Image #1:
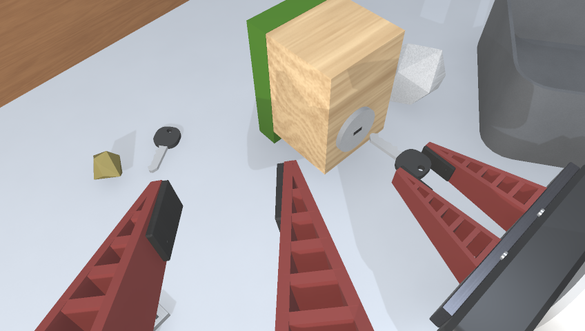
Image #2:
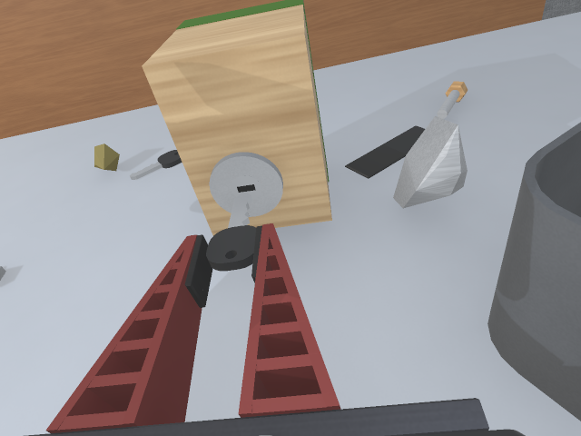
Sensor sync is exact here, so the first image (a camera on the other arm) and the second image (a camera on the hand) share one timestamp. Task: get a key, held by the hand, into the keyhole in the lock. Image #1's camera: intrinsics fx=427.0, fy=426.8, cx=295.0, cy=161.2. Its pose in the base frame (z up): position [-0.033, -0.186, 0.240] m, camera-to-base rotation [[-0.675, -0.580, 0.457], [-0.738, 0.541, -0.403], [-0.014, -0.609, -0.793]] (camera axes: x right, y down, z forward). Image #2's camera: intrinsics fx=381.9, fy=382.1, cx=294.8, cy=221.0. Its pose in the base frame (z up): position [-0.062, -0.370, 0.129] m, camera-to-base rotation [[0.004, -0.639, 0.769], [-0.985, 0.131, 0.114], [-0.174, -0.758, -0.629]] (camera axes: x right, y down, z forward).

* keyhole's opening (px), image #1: x=357, y=131
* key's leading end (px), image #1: x=370, y=135
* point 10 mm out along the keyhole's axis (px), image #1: x=369, y=140
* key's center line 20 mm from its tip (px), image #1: x=396, y=153
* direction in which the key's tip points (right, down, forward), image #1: [-0.68, -0.56, 0.48]
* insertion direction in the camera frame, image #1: [-0.67, -0.58, 0.46]
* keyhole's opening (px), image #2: x=246, y=188
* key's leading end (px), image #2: x=245, y=195
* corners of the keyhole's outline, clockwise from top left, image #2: x=236, y=186, x=254, y=184, x=255, y=190, x=238, y=192
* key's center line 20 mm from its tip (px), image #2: x=239, y=225
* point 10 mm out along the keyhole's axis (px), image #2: x=243, y=202
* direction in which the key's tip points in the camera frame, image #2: [0.01, -0.61, 0.79]
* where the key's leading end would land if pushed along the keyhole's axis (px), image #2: x=247, y=182
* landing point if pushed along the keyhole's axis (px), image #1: x=359, y=127
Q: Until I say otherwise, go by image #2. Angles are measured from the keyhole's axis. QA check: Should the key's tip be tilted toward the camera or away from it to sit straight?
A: The tip should be tilted 1.8° toward the camera.
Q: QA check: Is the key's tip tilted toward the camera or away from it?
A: The tip is tilted 1.8° away from the camera.
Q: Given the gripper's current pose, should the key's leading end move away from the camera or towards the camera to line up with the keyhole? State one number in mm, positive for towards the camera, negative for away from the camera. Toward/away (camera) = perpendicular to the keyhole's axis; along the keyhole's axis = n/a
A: -3
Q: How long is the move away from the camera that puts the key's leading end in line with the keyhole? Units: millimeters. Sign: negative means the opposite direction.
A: 3
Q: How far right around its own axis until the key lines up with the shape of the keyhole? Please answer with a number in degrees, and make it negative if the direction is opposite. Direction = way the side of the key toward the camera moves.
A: 1.2
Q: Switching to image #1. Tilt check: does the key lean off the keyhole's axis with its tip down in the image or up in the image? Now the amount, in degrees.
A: 1.3 degrees down
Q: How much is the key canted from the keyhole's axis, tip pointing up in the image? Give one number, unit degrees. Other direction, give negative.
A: -1.3
